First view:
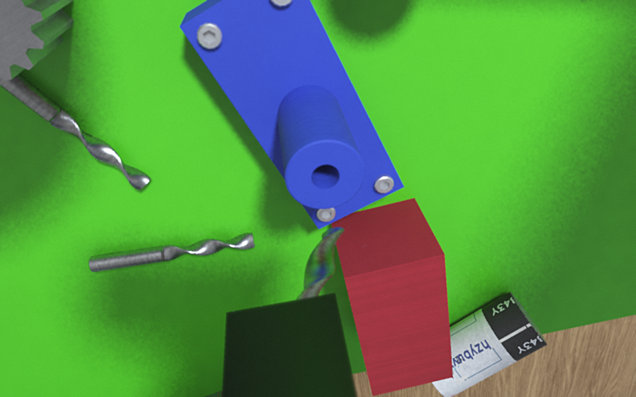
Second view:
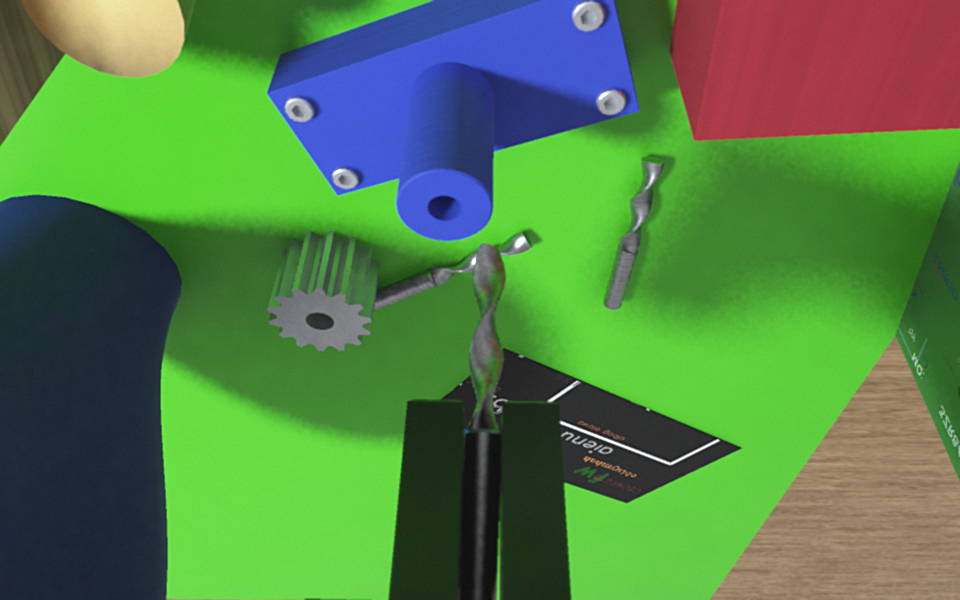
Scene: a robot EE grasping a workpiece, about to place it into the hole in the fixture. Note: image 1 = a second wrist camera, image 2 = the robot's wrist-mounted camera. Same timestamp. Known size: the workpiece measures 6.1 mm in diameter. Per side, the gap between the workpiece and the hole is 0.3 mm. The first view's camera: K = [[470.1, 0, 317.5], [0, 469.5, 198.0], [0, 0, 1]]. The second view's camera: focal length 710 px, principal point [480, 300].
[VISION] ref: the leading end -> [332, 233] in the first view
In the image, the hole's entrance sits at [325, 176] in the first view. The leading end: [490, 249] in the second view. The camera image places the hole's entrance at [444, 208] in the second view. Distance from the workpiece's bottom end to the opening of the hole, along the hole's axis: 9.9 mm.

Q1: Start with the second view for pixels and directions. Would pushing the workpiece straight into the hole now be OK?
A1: No. Tilt the workpiece's rear end 21° toward the camera, pivoting on its leading end. Move the workpiece 8.9 mm left. Then push it straight in.
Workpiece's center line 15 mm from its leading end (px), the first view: [316, 279]
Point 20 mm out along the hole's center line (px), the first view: [339, 228]
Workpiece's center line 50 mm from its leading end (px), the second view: [479, 535]
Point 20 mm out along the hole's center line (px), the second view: [439, 287]
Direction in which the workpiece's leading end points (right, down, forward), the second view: [0.04, -0.95, 0.32]
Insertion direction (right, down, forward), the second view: [0.02, -0.77, 0.63]
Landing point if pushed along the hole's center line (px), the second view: [490, 211]
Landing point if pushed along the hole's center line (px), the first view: [326, 208]
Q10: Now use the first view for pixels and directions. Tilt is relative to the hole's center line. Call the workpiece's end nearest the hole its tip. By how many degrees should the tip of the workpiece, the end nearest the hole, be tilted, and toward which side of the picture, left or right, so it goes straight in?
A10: 21° to the left
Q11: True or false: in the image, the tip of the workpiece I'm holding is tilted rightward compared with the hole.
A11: True
